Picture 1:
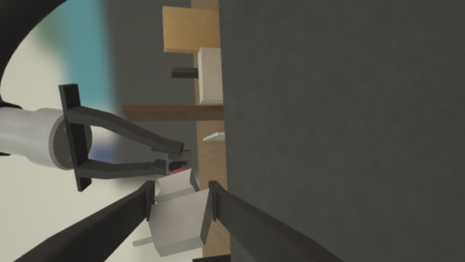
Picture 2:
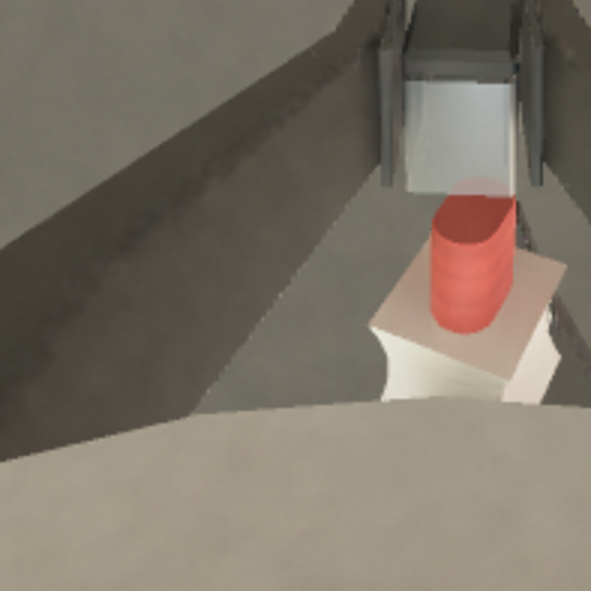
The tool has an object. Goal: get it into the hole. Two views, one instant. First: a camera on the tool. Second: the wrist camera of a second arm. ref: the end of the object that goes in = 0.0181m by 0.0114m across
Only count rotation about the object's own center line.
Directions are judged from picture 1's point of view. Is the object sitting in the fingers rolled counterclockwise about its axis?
yes

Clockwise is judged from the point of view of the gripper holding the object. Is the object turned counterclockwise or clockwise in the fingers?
counterclockwise
